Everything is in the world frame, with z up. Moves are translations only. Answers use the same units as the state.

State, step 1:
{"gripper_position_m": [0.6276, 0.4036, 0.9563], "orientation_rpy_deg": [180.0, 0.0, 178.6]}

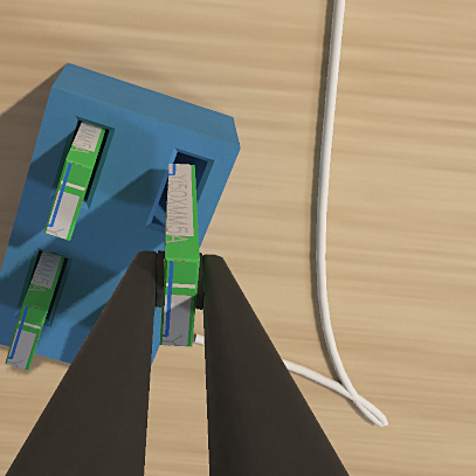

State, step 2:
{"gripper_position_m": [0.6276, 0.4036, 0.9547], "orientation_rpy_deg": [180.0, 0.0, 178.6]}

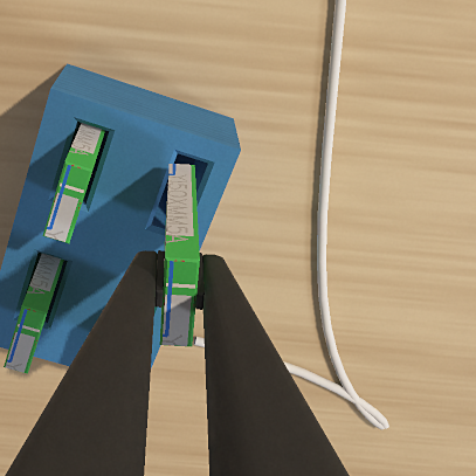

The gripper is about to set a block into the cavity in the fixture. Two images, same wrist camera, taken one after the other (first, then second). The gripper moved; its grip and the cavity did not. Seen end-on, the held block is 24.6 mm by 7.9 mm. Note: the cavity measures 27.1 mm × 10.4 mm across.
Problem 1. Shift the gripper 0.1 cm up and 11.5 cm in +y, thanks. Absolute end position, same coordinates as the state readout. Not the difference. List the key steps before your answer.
Now at [0.6276, 0.4036, 0.9547]
Move by [0.0000, 0.1150, 0.0010]
x: 0.6276 + 0.0000 = 0.6276
y: 0.4036 + 0.1150 = 0.5186
z: 0.9547 + 0.0010 = 0.9557
=> [0.6276, 0.5186, 0.9557]
